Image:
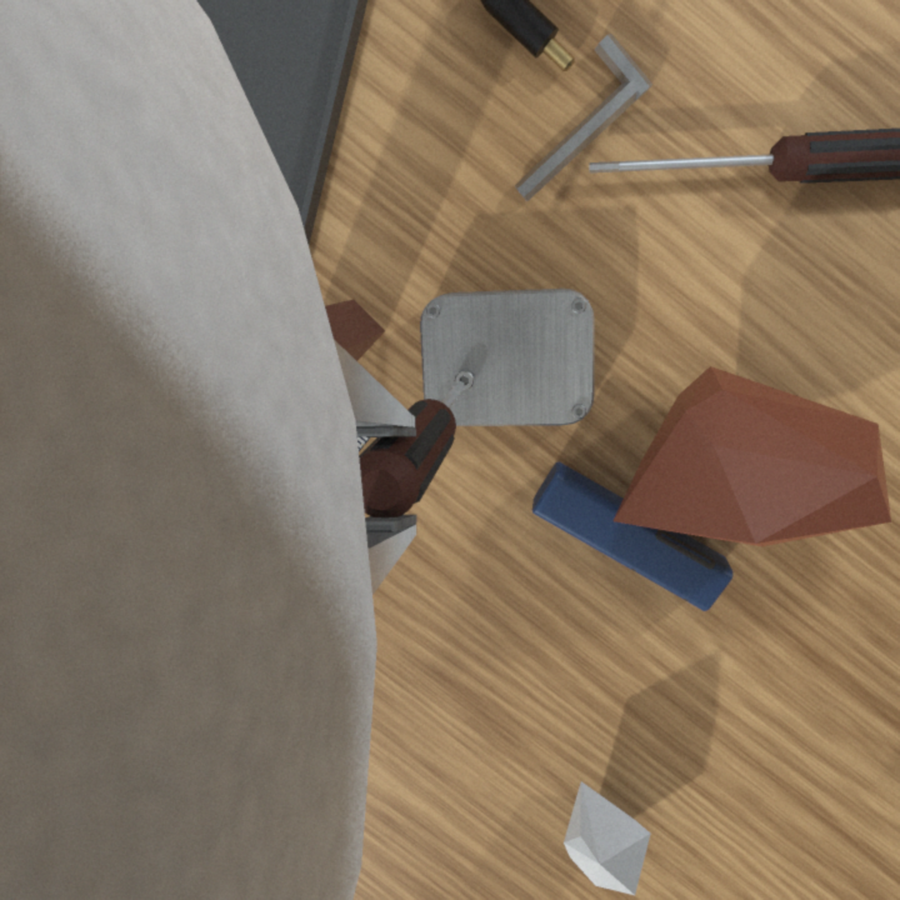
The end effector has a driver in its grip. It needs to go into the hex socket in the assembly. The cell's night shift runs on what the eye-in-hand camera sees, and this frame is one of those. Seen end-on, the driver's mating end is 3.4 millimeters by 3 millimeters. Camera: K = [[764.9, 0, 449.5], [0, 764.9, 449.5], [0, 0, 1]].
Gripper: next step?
It's lined up and straight, so guide it straight in.
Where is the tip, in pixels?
[460, 385]
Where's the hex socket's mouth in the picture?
[464, 380]
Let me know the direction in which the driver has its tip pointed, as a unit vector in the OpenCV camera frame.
[0.14, -0.25, 0.96]
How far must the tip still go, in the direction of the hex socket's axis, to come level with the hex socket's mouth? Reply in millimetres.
Hard to tell from nearly end-on: probably 0 to 29 mm. A look from the side would help.
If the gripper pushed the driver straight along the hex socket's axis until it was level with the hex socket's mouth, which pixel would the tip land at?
[464, 380]
